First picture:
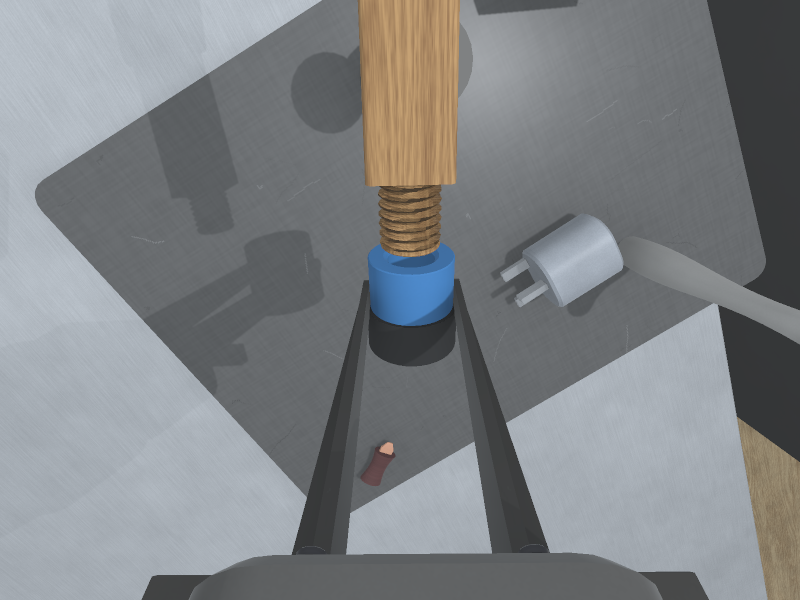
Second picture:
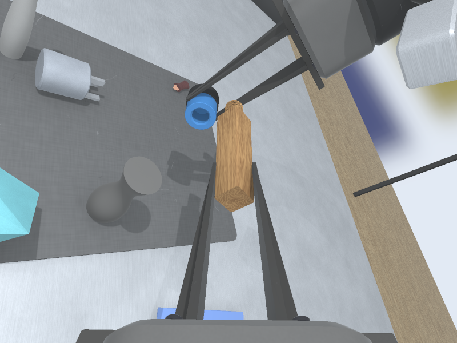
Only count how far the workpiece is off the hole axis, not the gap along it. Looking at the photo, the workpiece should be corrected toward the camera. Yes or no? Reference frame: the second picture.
No
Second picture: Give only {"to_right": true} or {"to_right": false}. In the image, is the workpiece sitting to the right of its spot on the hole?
{"to_right": true}
